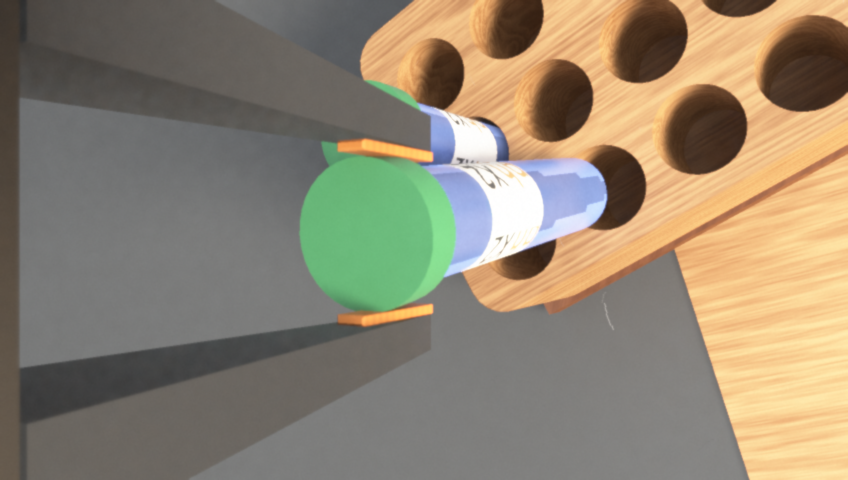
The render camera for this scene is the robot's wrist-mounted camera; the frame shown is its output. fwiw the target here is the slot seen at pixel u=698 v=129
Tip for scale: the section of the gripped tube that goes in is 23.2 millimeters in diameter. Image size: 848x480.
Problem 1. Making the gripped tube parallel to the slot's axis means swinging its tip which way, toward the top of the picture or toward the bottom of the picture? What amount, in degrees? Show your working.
Tip at (571, 194)
50 mm back along its center line: (513, 205)
If it were straight, that would be at (511, 185)
The difference has a component of 20.0 px toward the bottom of the picture
At about 3.85 px/mm, that's 20.0 / 3.85 = 5.2 mm
Its tail end leans asin(5.2 / 50) = 6° that way, so its tip points toward the top of the picture
Final answer: Down, 6 degrees
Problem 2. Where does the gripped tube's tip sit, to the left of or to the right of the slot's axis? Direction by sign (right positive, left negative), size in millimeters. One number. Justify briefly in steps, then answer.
Tip at (571, 194), slot at (698, 129)
Gap along the axis ≈ 2.5 mm
Pushed straight in, it lands at (573, 194)
Its miss has a component of 124.8 px left
Scale that way ≈ 3.27 px/mm
Offset = 124.8 / 3.27 = 38.2 mm
Final answer: -38.2
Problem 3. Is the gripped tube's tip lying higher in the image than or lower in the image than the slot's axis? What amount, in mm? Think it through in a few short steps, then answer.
Tip at (571, 194), slot at (698, 129)
Gap along the axis ≈ 2.5 mm
Pushed straight in, it lands at (573, 194)
Its miss has a component of 59.9 px toward the bottom of the picture
Scale that way ≈ 3.24 px/mm
Offset = 59.9 / 3.24 = 18.5 mm
Final answer: Lower, 18.5 mm
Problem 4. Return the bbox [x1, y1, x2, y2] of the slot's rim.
[652, 83, 747, 174]
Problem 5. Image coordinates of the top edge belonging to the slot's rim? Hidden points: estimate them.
(698, 83)
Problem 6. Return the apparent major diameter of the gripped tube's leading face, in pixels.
66 px
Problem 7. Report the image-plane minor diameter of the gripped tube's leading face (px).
63 px
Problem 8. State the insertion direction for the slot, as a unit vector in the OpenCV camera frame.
[0.47, 0.00, 0.88]
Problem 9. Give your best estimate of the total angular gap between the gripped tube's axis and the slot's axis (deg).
6 degrees
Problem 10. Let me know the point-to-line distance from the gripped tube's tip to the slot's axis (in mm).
42.4 mm
